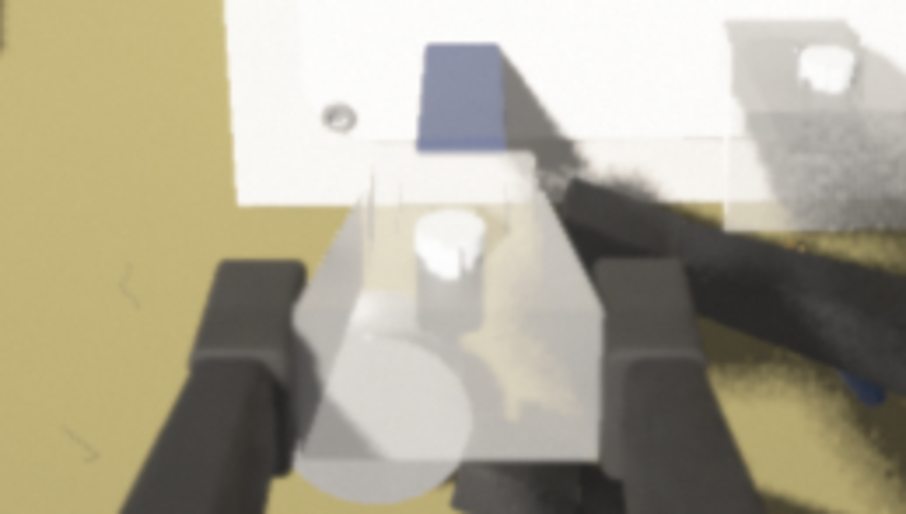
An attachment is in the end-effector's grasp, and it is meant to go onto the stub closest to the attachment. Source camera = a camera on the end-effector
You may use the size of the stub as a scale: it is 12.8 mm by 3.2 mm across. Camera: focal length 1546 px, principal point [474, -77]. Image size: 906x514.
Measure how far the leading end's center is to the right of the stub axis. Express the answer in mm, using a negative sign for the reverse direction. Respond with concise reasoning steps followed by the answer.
Leading end at [454, 189], stub at [460, 147]
Gap along the axis ≈ 16.3 mm
Pushed straight on, it lands at [455, 134]
Its miss has a component of 5.2 px left
Scale that way ≈ 7.16 px/mm
Offset = 5.2 / 7.16 = 0.7 mm
Answer: -0.7
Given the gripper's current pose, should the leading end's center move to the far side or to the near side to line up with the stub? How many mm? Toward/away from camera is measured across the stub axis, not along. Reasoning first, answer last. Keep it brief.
Leading end at [454, 189], stub at [460, 147]
Gap along the axis ≈ 16.3 mm
Pushed straight on, it lands at [455, 134]
Its miss has a component of 13.4 px to the near side
Scale that way ≈ 6.5 px/mm
Offset = 13.4 / 6.5 = 2.1 mm
Answer: far side, 2.1 mm
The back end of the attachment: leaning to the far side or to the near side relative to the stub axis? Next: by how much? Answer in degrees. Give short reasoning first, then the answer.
If it were straight, the attachment would be seen about 28° from end-on
It's seen about 28° from end-on
Its back end leans 28 - 28 = 0°
Answer: 0 degrees
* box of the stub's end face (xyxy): [414, 136, 506, 158]
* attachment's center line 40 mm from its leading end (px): [449, 369]
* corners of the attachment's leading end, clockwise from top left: [373, 150], [534, 150], [533, 227], [375, 227]
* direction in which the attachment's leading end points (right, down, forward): [0.00, -0.31, 0.95]
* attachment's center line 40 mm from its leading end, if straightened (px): [449, 369]
